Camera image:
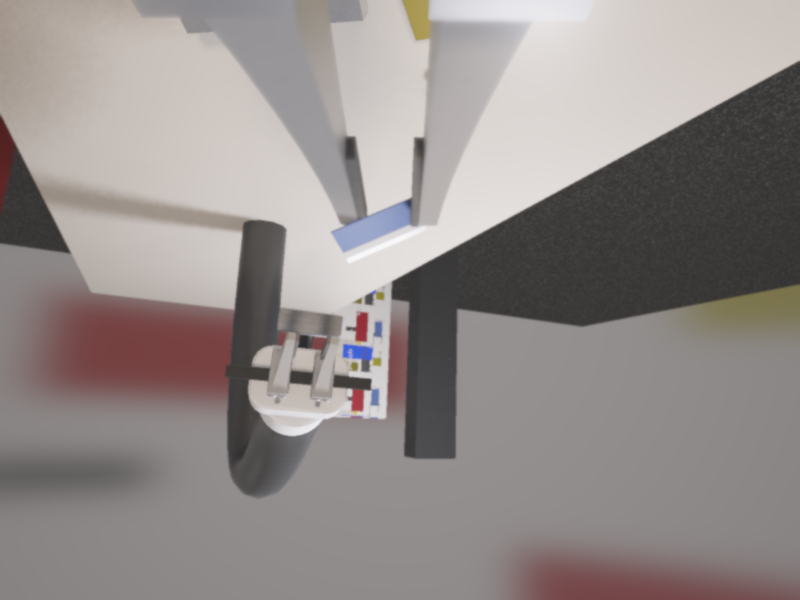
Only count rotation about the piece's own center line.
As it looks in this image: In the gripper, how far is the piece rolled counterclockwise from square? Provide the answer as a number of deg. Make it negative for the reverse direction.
23
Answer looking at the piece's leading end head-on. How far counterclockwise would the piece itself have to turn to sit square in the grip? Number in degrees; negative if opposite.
23
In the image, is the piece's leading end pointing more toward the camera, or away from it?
Away
